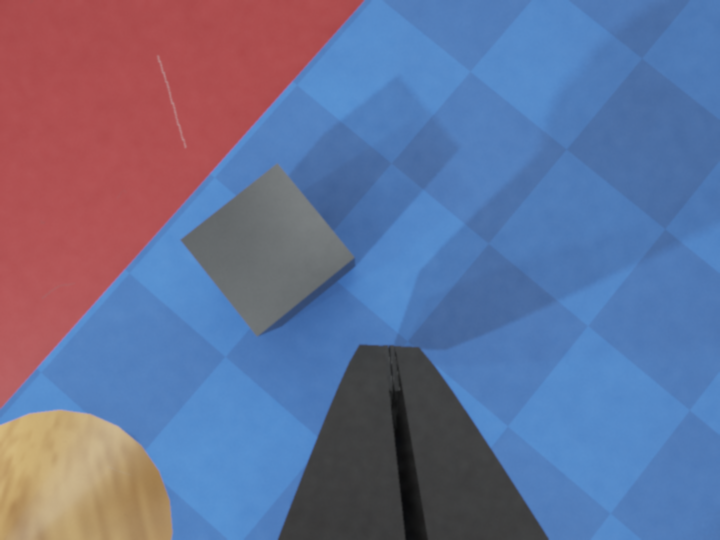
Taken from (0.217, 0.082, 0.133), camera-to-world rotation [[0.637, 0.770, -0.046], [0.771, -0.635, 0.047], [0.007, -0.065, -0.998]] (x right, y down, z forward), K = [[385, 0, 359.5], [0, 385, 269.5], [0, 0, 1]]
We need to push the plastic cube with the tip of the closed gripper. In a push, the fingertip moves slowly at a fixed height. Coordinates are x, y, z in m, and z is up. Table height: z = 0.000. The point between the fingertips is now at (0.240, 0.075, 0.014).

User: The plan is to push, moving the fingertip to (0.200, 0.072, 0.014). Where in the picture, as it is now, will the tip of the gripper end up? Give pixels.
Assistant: (299, 274)

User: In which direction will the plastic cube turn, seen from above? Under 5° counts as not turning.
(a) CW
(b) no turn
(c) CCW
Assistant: b

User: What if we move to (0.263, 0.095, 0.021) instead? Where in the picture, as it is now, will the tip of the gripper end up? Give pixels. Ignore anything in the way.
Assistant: (495, 389)

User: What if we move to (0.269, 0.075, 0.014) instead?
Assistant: (448, 444)

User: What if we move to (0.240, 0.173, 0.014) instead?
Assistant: (625, 167)
